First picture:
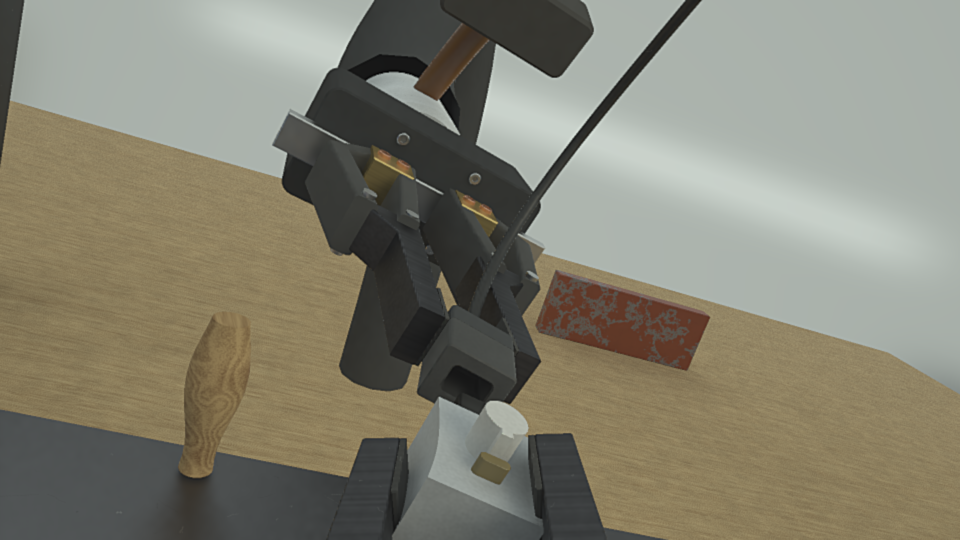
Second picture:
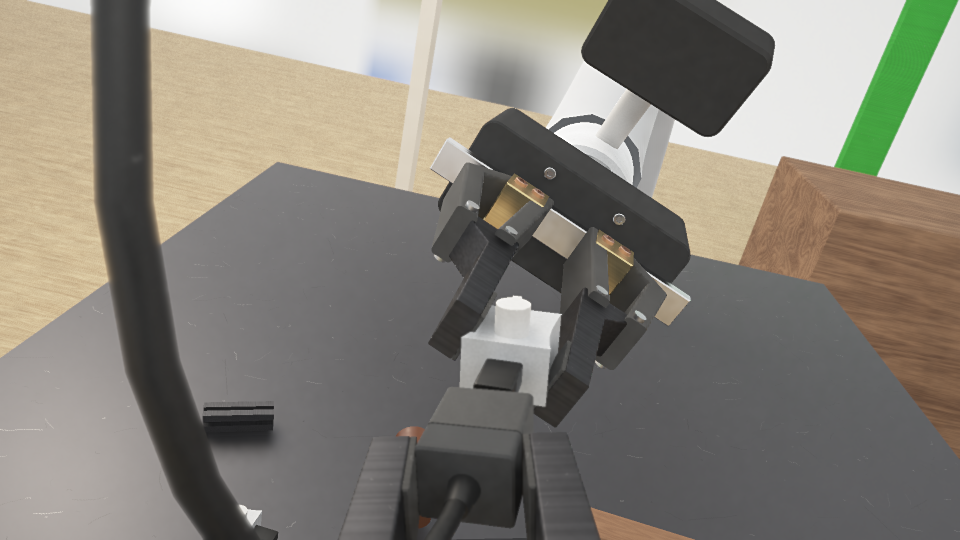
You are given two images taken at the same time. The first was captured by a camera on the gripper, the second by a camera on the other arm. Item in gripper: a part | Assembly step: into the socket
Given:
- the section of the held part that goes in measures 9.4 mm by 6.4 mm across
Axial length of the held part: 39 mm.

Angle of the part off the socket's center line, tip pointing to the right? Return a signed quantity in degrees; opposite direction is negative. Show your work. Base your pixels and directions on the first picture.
Tip at (472, 410)
30 mm back along its center line: (467, 501)
If it were straight, that would be at (470, 498)
The difference has a component of 2.0 px to the left
At about 5.54 px/mm, that's 2.0 / 5.54 = 0.4 mm
Its back end leans asin(0.4 / 30) = 1° that way, so its tip points to the right
Answer: 1

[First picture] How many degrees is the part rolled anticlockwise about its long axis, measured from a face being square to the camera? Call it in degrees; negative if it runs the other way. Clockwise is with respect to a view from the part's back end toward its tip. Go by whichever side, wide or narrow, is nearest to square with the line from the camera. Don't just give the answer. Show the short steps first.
Across its tip, its midline runs from (454, 402) to (490, 418)
Square to the camera, that would run from (452, 409) to (492, 411)
So it's rolled about 25° clockwise
Answer: -25

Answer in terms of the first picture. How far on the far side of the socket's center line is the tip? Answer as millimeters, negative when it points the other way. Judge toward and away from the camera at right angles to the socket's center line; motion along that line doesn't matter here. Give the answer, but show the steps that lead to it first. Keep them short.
The first picture: tip at (472, 410), socket at (466, 387)
The second picture: tip at (492, 398), socket at (490, 421)
Let g be the gap along the axis, d the offset away from the first picture's camera, and s the offset to the right in the first picture
s ≈ 1.6 mm
In the first picture it looks 4.9 mm out along the axis: 0.49 g + 0.87 d - 0.01 s = 4.9
In the second picture it looks 5.0 mm out along the axis: 0.54 g - 0.83 d + 0.14 s = 5.0
Solving: g = 9.4 mm, d = 0.4 mm
Answer: 0.4

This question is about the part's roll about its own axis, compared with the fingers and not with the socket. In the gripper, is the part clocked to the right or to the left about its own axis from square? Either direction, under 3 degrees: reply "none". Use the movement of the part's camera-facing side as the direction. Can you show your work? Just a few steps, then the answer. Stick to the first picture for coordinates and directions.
Across its tip, its midline runs from (454, 402) to (490, 418)
Square in the fingers, that would run from (452, 410) to (492, 410)
So it's rolled about 29° to the right
Answer: right

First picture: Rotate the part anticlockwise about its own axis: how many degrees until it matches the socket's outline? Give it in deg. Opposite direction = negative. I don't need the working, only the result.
-4

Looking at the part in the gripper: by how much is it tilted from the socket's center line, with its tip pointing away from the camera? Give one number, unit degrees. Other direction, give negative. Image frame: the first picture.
-1

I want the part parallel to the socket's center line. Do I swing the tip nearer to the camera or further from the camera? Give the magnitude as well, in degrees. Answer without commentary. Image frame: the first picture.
further, 1 degree
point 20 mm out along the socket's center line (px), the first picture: (464, 435)
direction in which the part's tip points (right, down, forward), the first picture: [0.01, -0.36, 0.93]
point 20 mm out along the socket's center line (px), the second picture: (507, 379)
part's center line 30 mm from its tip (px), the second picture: (514, 347)
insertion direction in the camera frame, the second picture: [-0.22, 0.31, -0.93]
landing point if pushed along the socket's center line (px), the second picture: (483, 419)
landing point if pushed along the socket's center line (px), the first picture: (473, 389)
